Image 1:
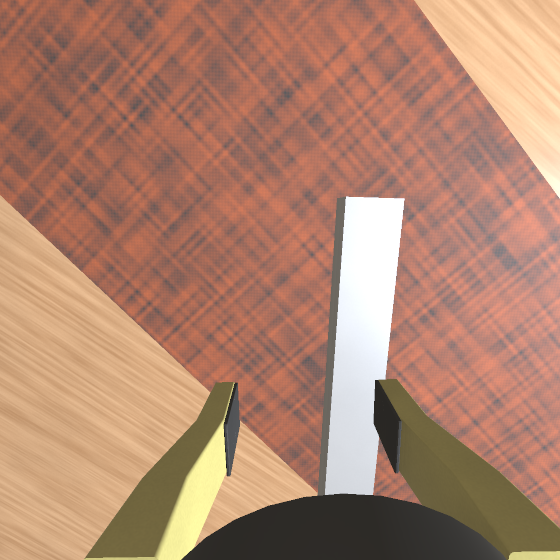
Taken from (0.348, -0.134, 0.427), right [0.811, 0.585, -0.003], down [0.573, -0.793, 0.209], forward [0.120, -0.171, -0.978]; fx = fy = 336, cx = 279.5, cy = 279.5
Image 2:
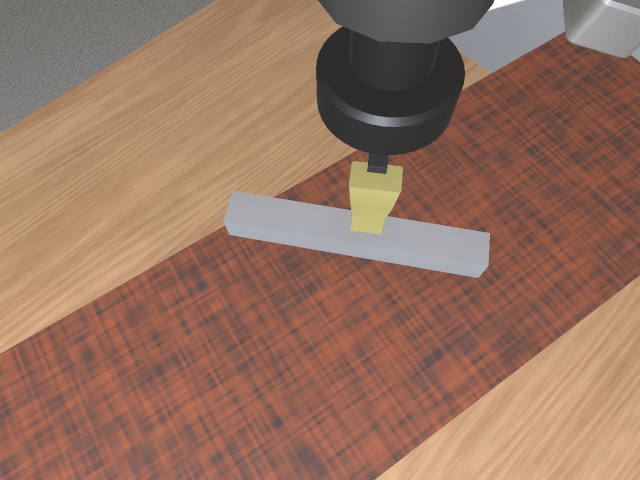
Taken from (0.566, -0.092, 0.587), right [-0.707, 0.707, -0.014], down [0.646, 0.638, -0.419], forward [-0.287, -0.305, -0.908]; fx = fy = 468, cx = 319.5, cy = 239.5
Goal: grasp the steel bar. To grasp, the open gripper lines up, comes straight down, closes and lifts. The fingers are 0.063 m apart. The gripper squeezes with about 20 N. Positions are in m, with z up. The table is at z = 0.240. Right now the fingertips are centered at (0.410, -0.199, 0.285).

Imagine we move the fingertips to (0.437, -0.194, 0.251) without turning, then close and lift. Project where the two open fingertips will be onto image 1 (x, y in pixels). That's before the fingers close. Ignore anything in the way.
(290, 388) and (400, 386)

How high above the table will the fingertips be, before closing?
0.011 m

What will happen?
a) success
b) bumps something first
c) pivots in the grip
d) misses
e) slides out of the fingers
a

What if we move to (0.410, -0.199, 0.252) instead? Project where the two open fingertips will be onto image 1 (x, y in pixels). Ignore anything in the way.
(246, 370) and (357, 368)
